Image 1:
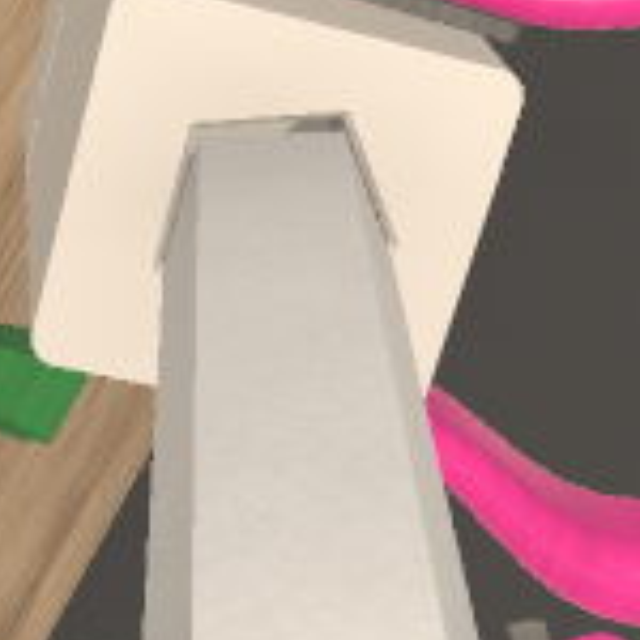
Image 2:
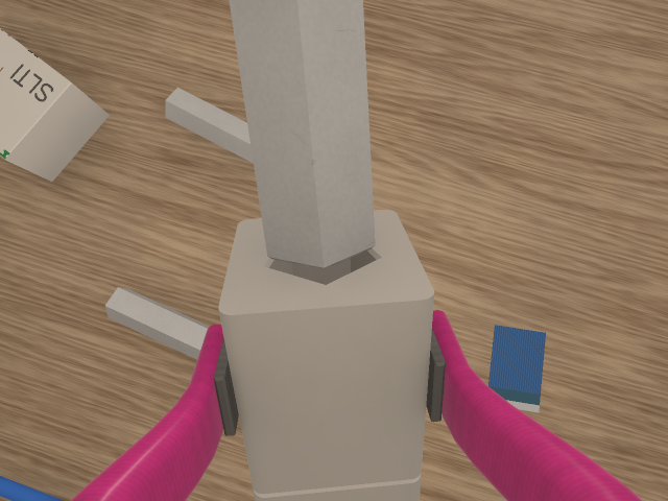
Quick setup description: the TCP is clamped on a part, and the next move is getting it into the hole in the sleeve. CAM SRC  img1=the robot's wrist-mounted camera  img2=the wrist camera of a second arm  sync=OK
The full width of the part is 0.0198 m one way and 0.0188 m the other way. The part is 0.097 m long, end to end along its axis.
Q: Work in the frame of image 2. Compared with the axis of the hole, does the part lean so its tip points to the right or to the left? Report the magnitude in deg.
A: 2° right
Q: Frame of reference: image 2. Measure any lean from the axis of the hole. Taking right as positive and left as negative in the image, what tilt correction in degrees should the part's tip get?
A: -2°
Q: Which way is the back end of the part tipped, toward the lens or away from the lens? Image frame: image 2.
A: Away from the lens
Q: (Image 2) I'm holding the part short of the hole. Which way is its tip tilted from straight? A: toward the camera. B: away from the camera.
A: A
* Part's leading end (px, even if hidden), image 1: (275, 225)
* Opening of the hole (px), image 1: (275, 220)
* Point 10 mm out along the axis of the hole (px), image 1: (290, 262)
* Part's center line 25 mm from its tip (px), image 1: (286, 345)
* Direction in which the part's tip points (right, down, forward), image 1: [-0.06, -0.45, 0.89]
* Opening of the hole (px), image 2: (321, 252)
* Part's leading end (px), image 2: (321, 248)
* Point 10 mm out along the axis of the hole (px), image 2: (319, 204)
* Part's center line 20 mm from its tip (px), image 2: (310, 141)
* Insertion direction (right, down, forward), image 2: [0.04, 0.88, 0.48]
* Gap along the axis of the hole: 0.10 cm
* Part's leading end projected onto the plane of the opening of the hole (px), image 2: (321, 252)
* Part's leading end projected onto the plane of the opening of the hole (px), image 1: (274, 221)
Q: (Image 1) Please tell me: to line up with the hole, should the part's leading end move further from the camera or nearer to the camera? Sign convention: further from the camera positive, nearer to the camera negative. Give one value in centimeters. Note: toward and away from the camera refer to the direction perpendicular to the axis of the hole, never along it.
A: 0.00
